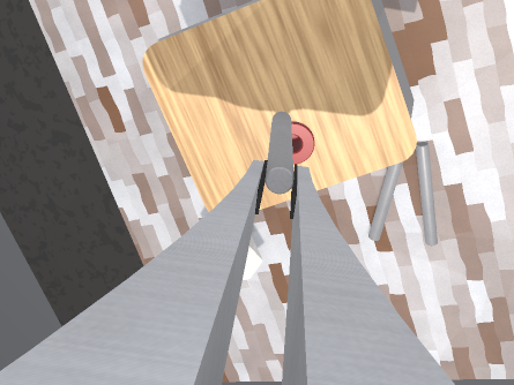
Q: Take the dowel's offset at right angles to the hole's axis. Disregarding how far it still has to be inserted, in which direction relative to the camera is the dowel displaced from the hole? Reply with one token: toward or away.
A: toward
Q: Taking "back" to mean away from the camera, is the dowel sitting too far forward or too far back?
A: too far forward
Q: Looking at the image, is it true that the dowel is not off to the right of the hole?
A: Yes
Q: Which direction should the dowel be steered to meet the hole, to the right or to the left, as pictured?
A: It should be steered to the right.
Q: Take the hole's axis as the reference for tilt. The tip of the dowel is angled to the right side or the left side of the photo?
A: It is angled to the left side.
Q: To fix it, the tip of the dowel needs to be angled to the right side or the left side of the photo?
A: It needs to be angled to the right side.
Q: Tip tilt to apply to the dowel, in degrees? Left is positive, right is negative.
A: -2°
